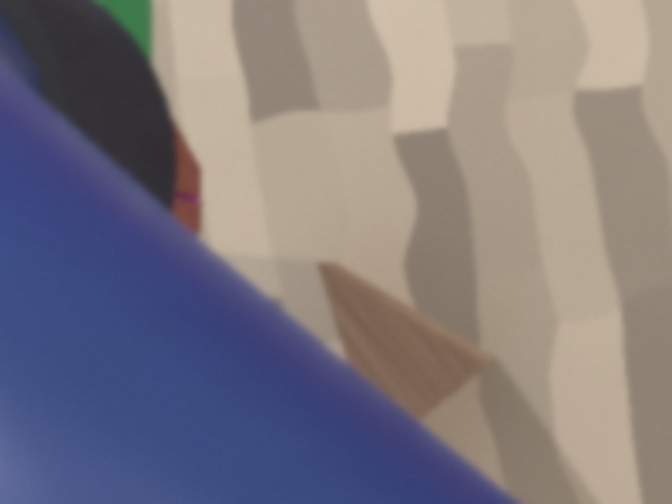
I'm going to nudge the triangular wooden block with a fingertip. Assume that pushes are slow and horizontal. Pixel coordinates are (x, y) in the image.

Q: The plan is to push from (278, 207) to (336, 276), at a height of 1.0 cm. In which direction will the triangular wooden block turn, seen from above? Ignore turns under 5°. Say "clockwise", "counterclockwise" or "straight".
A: straight
